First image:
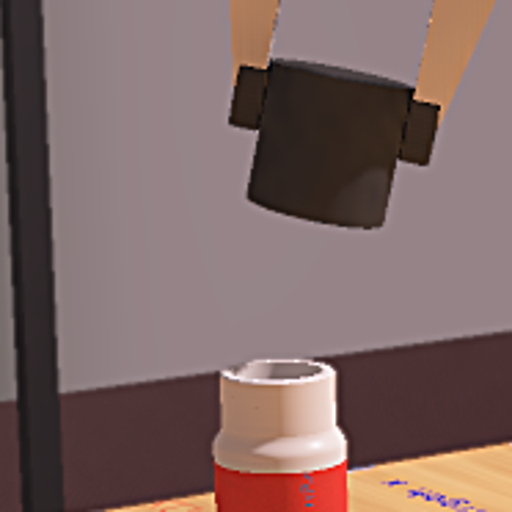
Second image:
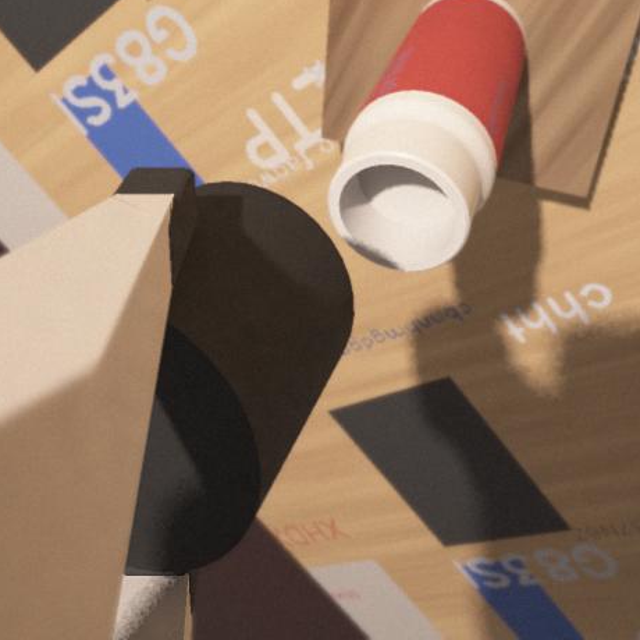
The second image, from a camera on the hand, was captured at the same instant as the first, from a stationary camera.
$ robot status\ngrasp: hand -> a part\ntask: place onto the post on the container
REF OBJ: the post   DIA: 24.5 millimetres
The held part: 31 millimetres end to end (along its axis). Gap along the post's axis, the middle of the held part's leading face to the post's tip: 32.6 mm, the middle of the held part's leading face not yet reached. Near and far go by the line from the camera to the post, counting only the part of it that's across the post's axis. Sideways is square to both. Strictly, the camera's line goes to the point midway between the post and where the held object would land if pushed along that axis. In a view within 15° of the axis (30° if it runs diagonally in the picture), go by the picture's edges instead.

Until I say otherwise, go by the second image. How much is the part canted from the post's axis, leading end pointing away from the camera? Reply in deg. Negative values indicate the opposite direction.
+13
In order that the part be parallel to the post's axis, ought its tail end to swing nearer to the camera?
no
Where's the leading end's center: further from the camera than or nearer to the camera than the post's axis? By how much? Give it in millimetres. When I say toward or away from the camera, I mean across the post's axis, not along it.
nearer, 2 mm
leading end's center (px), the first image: [314, 211]
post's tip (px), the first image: [276, 370]
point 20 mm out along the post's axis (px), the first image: [273, 277]
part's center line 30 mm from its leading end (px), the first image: [341, 76]
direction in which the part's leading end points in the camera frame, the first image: [-0.18, 0.98, 0.12]
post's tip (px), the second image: [395, 215]
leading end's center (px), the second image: [243, 290]
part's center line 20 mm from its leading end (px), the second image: [168, 374]
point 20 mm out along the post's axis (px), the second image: [362, 293]
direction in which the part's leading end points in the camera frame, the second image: [0.33, -0.27, 0.90]
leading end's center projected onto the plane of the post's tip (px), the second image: [322, 164]
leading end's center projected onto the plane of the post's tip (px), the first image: [319, 359]
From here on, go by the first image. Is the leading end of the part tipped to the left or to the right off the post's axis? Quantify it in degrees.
left, 13°
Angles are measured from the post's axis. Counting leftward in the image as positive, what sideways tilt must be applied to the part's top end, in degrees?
13°
